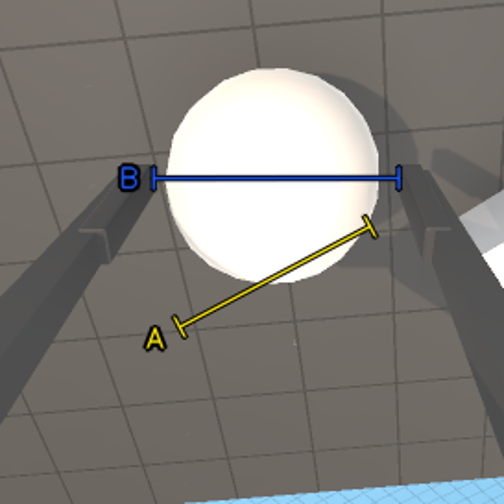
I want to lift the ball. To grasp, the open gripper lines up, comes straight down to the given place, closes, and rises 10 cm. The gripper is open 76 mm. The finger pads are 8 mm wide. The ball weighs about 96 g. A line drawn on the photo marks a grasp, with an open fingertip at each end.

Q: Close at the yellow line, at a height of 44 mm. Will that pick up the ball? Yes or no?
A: No
